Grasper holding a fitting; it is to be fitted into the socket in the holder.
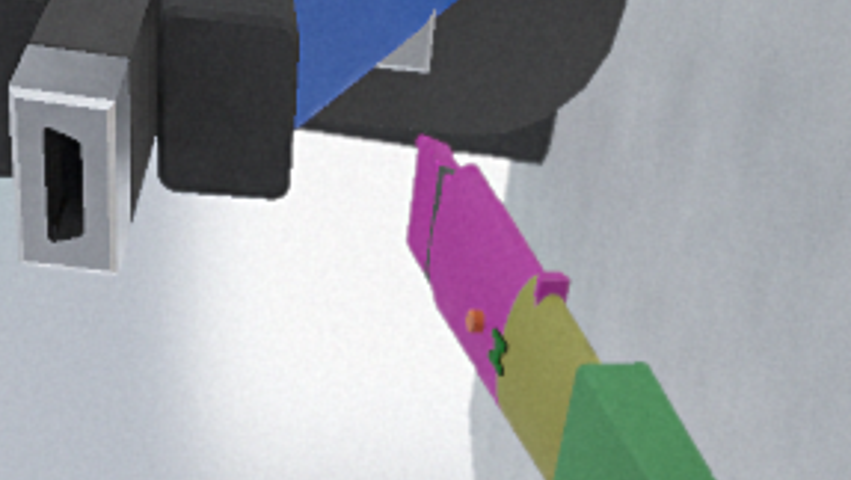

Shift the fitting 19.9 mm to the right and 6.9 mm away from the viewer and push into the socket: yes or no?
No. That move goes the wrong way. Swing the fitting's rear end 17° to the left, pivoting on its tip. Shift the fitting 19.9 mm to the left and 6.9 mm away from the viewer. Then push it straight in.
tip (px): (426, 190)
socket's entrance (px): (64, 187)
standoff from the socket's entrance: 4.1 mm
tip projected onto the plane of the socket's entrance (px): (425, 161)
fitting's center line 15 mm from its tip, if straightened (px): (430, 314)
